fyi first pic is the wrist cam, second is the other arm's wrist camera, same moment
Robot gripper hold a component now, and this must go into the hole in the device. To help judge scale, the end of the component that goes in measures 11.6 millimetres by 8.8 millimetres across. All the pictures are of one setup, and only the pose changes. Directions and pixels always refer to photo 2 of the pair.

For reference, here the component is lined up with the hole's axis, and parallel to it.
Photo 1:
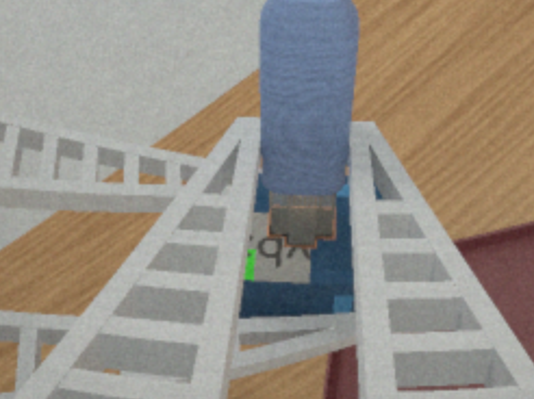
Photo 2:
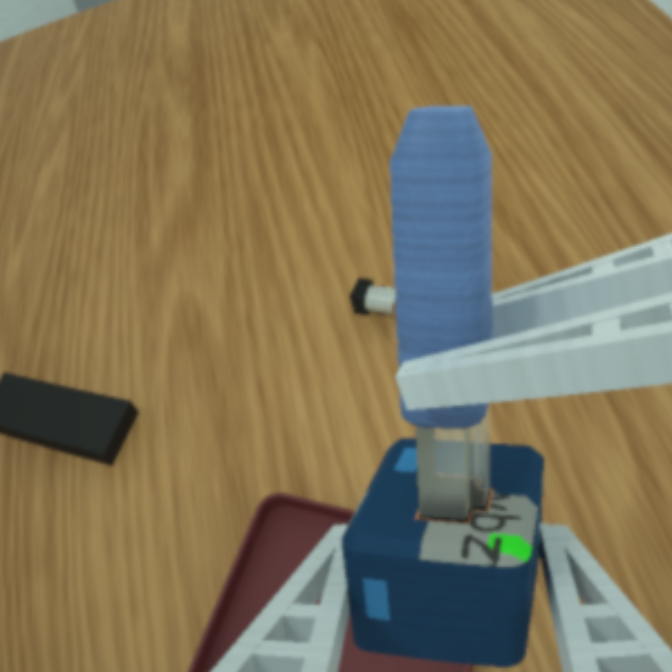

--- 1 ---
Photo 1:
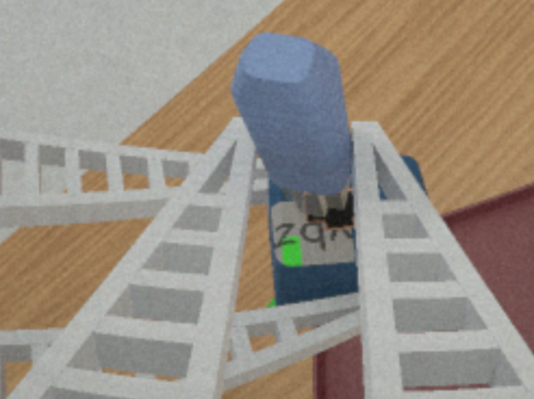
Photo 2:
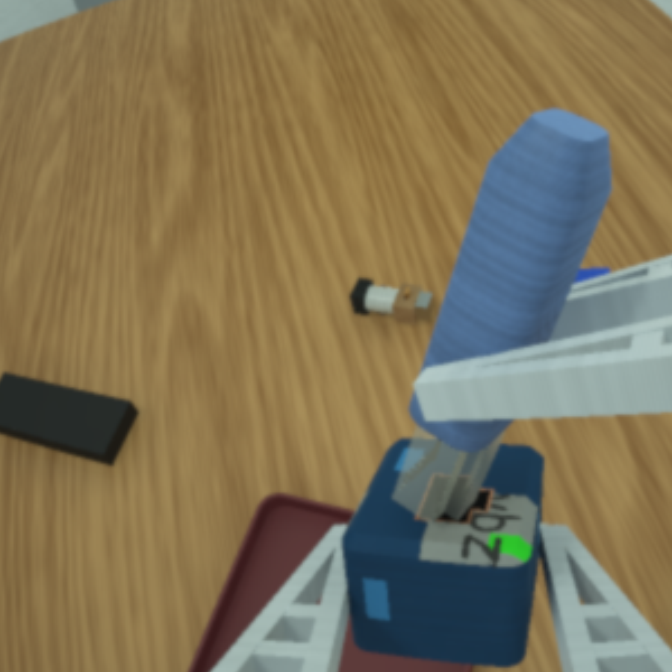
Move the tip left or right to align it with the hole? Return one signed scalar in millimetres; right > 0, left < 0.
2.4
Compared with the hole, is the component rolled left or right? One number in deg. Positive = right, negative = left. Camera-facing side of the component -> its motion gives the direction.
-20
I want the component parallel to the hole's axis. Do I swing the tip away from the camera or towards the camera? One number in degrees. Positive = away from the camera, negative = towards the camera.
-14
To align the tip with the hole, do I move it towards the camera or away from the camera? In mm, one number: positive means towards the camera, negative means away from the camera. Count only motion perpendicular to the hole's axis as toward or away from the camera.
-3.1

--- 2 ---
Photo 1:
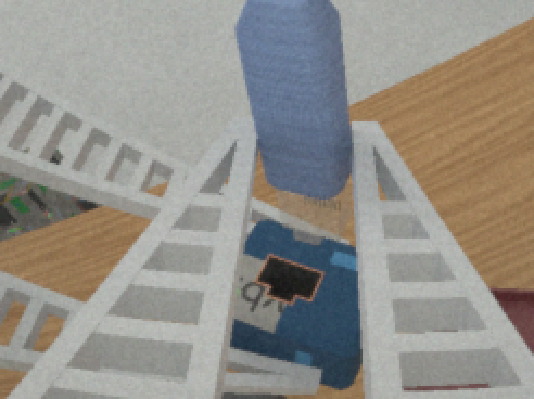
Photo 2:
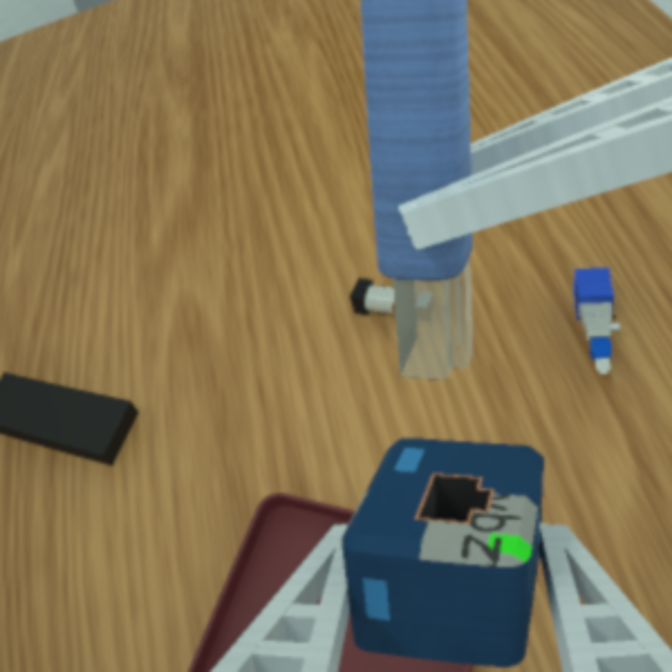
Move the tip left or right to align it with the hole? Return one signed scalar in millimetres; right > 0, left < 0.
2.1
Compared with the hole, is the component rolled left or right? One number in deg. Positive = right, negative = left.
0
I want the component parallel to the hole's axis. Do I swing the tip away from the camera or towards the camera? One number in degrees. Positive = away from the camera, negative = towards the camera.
-7
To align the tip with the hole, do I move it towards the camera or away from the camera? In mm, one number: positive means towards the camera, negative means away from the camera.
5.0

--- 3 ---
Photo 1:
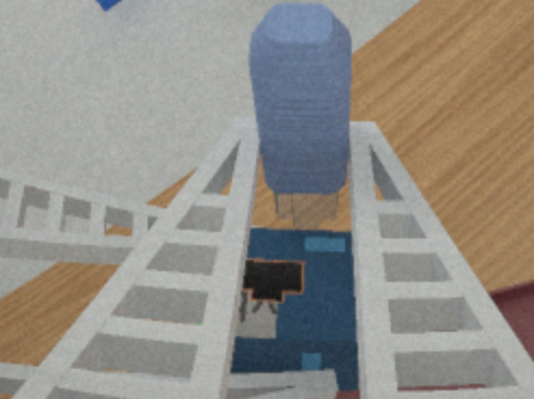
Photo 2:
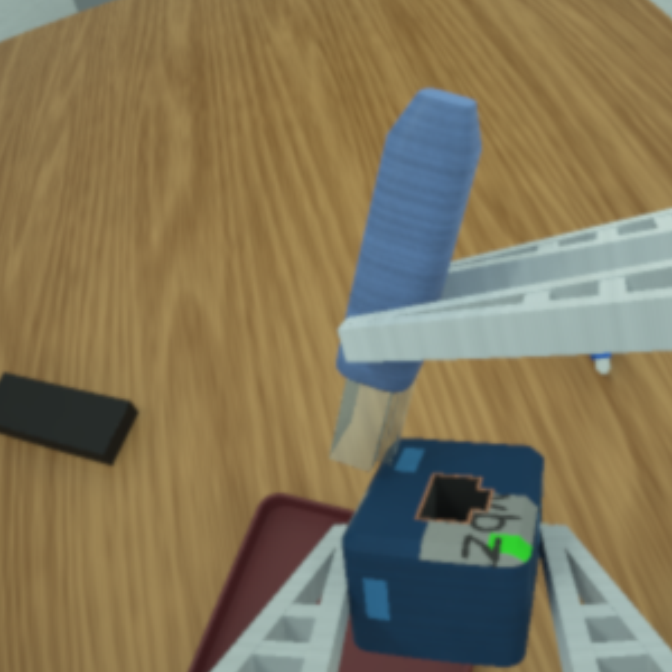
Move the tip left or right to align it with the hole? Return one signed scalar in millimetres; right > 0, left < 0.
13.2
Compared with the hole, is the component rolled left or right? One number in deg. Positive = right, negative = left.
0
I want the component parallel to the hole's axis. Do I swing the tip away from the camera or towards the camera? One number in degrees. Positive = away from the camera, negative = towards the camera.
-7
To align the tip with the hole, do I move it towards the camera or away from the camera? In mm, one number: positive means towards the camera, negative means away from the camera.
10.3

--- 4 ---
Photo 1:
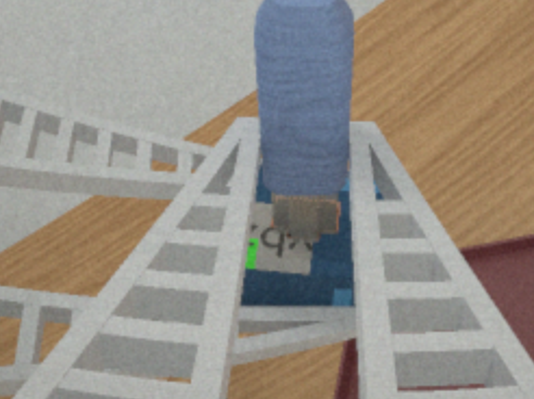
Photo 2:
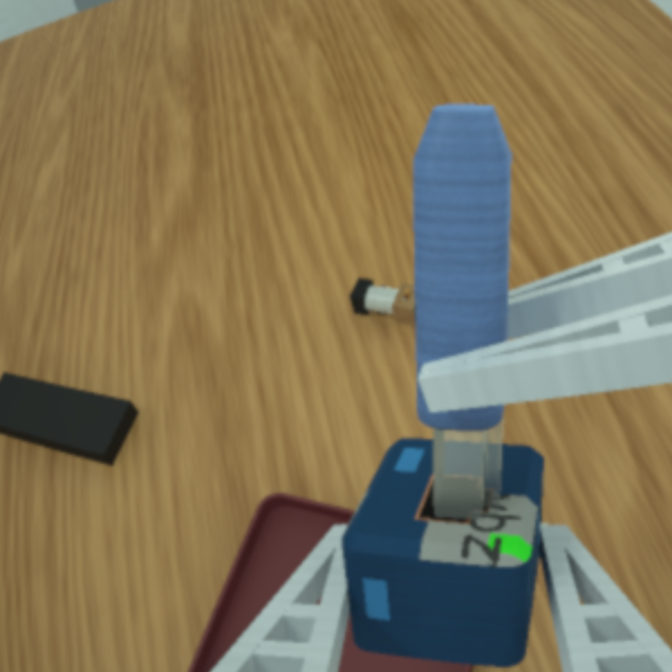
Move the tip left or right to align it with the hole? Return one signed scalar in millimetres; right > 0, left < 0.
-1.7
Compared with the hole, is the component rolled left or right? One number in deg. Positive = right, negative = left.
4
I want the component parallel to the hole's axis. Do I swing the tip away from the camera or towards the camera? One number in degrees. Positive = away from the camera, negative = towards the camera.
-2
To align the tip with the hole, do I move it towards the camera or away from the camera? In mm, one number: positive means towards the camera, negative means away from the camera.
-0.3
